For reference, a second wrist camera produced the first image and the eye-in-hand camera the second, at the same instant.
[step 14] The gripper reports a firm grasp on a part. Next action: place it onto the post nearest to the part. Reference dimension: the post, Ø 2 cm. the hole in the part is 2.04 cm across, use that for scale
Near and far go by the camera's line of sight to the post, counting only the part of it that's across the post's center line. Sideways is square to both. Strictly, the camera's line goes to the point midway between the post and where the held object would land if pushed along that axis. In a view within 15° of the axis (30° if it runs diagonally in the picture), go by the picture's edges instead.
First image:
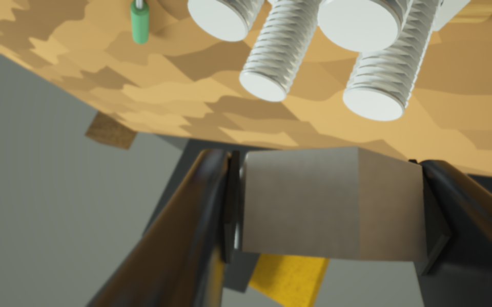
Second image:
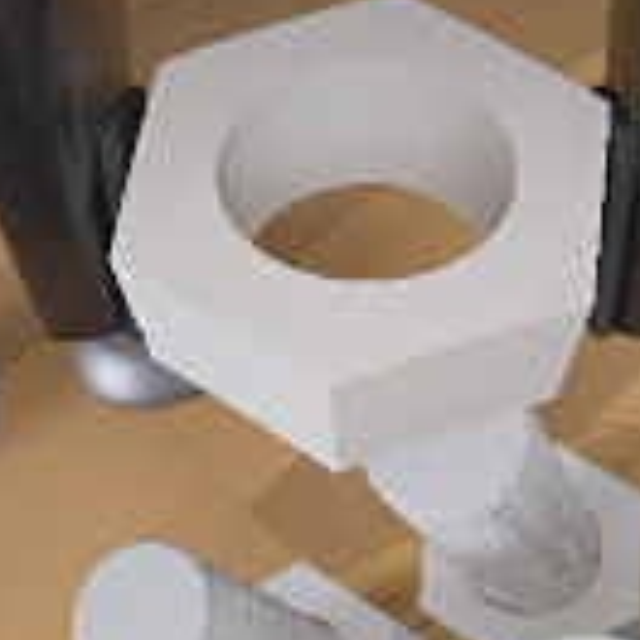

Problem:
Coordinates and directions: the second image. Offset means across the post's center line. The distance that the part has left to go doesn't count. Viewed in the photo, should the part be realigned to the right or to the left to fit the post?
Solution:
Left
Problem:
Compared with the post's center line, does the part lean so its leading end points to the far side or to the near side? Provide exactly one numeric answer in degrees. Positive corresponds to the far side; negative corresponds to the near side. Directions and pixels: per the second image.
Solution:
+12
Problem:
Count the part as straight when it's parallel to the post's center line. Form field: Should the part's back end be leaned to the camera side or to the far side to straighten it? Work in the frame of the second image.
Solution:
The back end should be leaned 12° to the far side.
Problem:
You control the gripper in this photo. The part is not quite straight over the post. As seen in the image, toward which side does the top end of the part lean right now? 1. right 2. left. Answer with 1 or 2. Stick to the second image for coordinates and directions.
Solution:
1
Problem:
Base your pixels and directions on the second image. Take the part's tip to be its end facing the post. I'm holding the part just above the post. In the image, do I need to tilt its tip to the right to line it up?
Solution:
Yes
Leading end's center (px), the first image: x=320, y=168
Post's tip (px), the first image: x=356, y=27
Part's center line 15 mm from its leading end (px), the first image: x=320, y=243
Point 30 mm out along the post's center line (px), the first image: x=311, y=141
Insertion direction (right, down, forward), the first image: [0.40, -0.89, 0.23]
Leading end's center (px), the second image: x=367, y=277
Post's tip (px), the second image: x=444, y=437
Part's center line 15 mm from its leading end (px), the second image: x=366, y=180
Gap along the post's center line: 34.8 mm
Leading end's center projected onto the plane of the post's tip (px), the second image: x=478, y=429
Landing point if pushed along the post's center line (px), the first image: x=373, y=31
